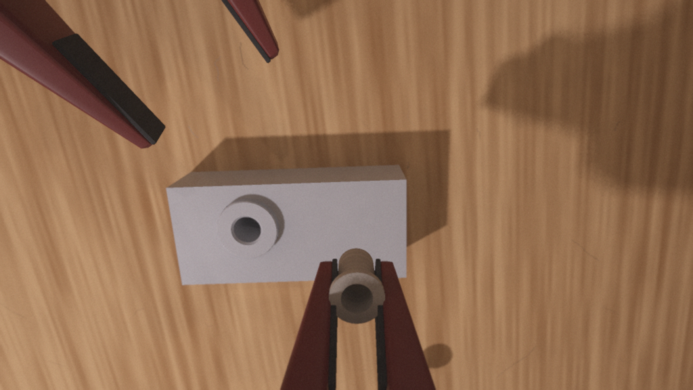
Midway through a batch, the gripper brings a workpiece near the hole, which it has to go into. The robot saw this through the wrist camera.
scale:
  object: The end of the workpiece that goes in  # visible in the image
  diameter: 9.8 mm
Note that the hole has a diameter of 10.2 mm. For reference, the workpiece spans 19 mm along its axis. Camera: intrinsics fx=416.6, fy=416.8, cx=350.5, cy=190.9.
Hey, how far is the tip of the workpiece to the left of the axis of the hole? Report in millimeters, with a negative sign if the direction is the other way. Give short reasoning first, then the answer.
Tip at (355, 264), hole at (246, 230)
Gap along the axis ≈ 39.0 mm
Pushed straight in, it lands at (354, 216)
Its miss has a component of 98.4 px right
Scale that way ≈ 2.71 px/mm
Offset = 98.4 / 2.71 = 36.3 mm
So: -36.3
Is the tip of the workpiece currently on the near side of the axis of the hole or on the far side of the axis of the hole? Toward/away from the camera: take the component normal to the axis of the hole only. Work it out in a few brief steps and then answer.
Tip at (355, 264), hole at (246, 230)
Gap along the axis ≈ 39.0 mm
Pushed straight in, it lands at (354, 216)
Its miss has a component of 44.7 px to the near side
Scale that way ≈ 2.53 px/mm
Offset = 44.7 / 2.53 = 17.7 mm
So: Near side
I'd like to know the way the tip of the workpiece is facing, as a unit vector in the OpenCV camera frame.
[0.00, -0.24, 0.97]
